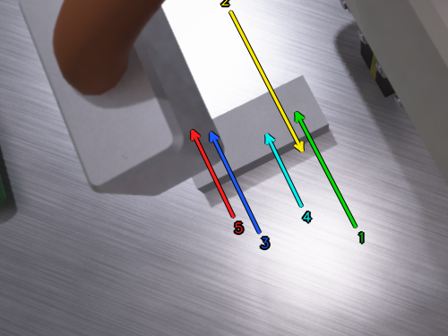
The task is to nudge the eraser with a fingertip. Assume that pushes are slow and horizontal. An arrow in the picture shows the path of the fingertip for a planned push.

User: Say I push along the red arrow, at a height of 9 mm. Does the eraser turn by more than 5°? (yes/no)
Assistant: yes

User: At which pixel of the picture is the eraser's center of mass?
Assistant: (253, 134)
